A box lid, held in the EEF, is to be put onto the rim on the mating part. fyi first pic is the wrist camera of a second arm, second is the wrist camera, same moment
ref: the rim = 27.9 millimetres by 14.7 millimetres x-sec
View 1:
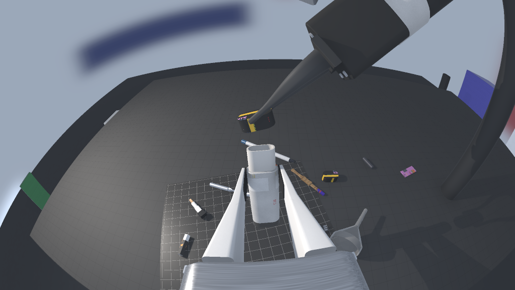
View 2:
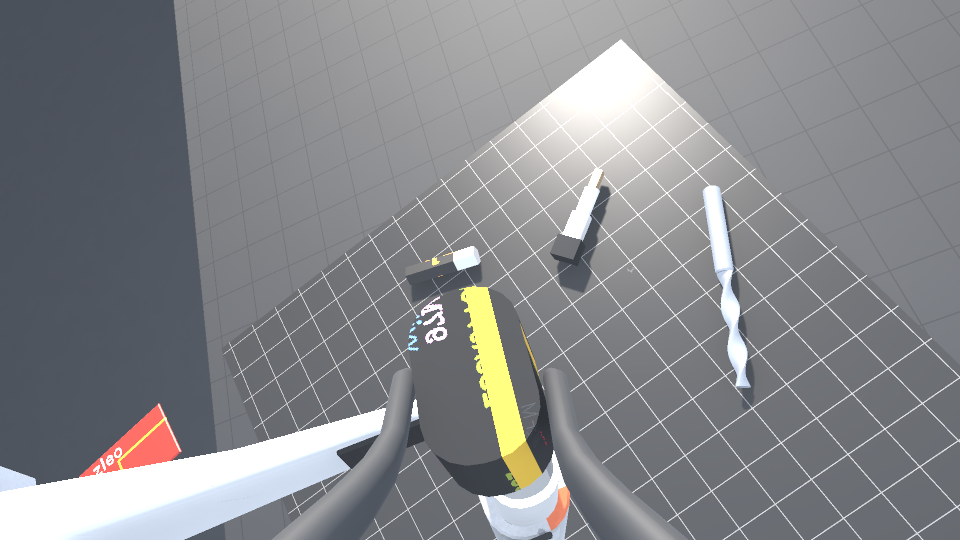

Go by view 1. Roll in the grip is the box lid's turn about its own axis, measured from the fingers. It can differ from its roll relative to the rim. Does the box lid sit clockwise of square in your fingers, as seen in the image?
No
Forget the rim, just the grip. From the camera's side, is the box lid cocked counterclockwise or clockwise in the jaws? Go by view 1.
counterclockwise
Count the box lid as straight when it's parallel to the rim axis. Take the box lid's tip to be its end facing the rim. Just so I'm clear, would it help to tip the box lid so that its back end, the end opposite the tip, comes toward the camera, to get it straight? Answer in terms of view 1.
No
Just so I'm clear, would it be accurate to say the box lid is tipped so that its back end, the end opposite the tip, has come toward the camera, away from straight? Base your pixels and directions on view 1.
Yes
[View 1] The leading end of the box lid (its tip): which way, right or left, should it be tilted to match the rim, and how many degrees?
Left, 12°
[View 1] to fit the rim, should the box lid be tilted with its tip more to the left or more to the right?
left
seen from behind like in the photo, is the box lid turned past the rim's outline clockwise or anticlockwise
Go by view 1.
clockwise
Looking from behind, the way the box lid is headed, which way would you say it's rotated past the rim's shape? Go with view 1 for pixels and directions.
Clockwise.
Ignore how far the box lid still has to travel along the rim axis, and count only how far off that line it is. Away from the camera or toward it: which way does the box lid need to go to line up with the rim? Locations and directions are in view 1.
away
